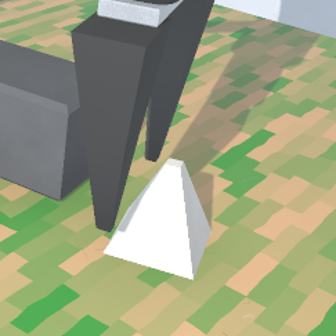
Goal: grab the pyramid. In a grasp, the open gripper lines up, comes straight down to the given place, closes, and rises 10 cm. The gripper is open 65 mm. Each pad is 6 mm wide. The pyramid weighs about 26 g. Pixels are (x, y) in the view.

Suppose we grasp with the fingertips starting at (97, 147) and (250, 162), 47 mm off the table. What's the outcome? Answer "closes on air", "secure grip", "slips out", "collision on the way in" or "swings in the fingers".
closes on air
